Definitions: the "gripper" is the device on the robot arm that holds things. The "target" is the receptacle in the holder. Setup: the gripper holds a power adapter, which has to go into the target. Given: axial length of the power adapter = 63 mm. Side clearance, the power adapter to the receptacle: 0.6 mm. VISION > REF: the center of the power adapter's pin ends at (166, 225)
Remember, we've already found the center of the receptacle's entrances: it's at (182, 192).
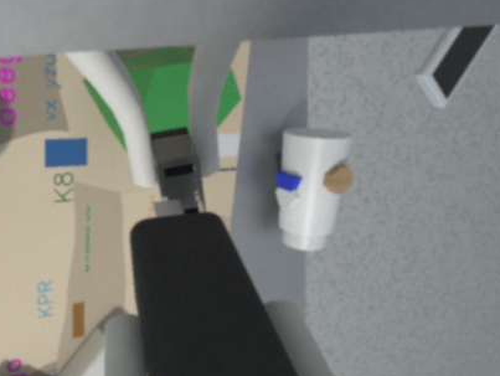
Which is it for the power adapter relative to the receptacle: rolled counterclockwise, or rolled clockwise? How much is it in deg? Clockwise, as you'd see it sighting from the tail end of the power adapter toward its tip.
6 degrees clockwise

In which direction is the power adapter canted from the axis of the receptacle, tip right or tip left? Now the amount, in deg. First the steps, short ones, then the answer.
Tip at (166, 225)
30 mm back along its center line: (190, 302)
If it were straight, that would be at (181, 300)
The difference has a component of 7.4 px right
At about 5.04 px/mm, that's 7.4 / 5.04 = 1.5 mm
Its tail end leans asin(1.5 / 30) = 3° that way, so its tip points left
So: 3 degrees left

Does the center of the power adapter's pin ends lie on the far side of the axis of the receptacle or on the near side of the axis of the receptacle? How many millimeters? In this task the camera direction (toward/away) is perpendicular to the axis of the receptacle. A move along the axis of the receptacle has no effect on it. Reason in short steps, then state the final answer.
Tip at (166, 225), receptacle at (182, 192)
Gap along the axis ≈ 9.2 mm
Pushed straight in, it lands at (163, 207)
Its miss has a component of 10.5 px to the far side
Scale that way ≈ 3.36 px/mm
Offset = 10.5 / 3.36 = 3.1 mm
So: 3.1 mm to the far side

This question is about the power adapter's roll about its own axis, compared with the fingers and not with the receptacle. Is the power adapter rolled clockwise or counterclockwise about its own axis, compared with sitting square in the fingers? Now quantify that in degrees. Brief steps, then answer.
Across its tip, its midline runs from (154, 226) to (179, 223)
Square in the fingers, that would run from (154, 226) to (179, 223)
So it's rolled about 0°
So: 0 degrees

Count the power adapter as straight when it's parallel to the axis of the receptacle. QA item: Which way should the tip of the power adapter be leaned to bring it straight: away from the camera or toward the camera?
The tip should be leaned 2° away from the camera.

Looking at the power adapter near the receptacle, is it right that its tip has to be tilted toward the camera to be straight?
No

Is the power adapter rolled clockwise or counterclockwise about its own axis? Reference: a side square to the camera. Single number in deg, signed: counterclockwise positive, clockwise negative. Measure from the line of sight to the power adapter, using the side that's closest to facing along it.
-12

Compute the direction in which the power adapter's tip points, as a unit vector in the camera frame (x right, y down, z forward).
[-0.13, -0.50, 0.86]

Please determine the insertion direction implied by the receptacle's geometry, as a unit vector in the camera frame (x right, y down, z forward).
[-0.07, -0.48, 0.88]
